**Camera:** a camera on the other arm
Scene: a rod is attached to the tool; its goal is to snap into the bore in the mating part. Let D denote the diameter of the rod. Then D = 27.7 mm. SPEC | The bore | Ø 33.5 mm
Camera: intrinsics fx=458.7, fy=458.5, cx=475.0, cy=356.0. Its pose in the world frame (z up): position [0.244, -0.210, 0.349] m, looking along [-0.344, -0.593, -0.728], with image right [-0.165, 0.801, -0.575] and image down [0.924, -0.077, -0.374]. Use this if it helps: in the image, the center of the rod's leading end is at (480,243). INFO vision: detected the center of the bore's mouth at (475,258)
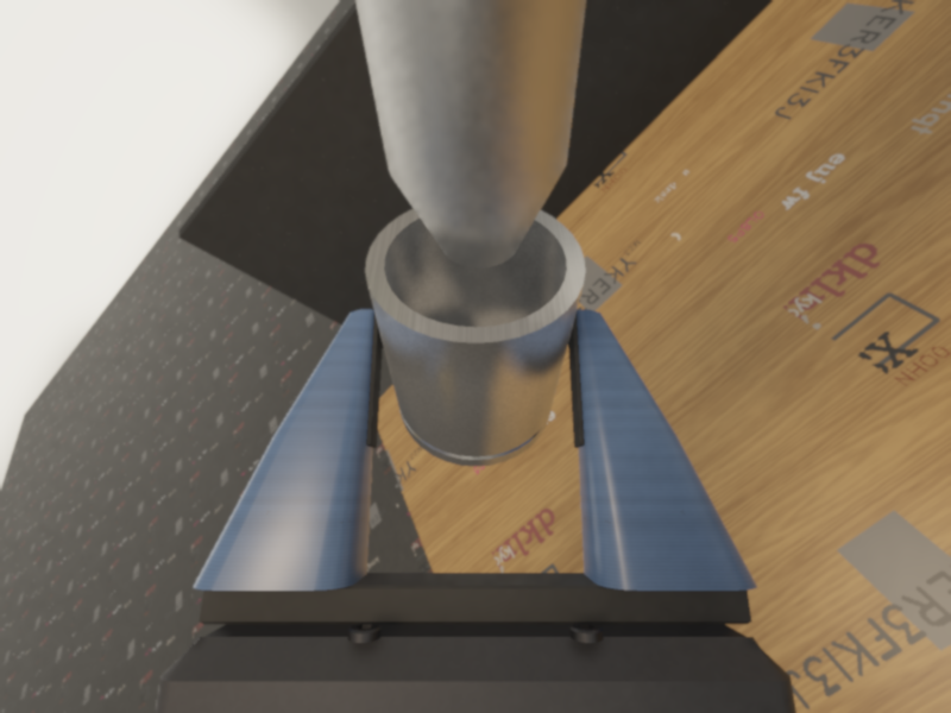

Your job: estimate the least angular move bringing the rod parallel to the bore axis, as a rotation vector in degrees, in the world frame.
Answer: [-2, 1, -1]

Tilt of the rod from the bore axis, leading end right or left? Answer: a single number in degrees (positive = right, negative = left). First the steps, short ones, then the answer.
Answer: Leading end at (480,243)
30 mm back along its center line: (473,57)
If it were straight, that would be at (482,60)
The difference has a component of 8.8 px left
At about 7.54 px/mm, that's 8.8 / 7.54 = 1.2 mm
Its back end leans asin(1.2 / 30) = 2° that way, so its leading end points right
So: 2

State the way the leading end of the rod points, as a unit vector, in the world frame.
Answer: [0.32, -0.48, -0.82]

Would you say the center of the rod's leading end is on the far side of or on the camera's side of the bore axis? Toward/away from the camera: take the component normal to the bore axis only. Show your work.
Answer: Leading end at (480,243), bore at (475,258)
Gap along the axis ≈ 1.9 mm
Pushed straight in, it lands at (480,251)
Its miss has a component of 7.3 px away from the camera
Scale that way ≈ 3.54 px/mm
Offset = 7.3 / 3.54 = 2.1 mm
So: far side

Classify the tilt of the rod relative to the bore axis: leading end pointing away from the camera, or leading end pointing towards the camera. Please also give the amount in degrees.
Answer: towards, 2°

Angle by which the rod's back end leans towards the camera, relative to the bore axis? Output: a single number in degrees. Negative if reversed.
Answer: -2

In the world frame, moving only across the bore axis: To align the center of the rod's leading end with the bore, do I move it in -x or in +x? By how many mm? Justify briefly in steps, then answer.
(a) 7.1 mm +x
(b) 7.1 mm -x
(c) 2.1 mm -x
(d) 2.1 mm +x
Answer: Move right ≈ -0.9 mm, along [-0.16, 0.80, -0.57]
Move away from the camera ≈ -2.1 mm, along [-0.94, -0.30, -0.15]
x: -0.9 × -0.16 + -2.1 × -0.94 = 2.1 mm
So: d
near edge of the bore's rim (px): (474,327)
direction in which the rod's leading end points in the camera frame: [0.04, 0.64, 0.77]
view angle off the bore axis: 50°
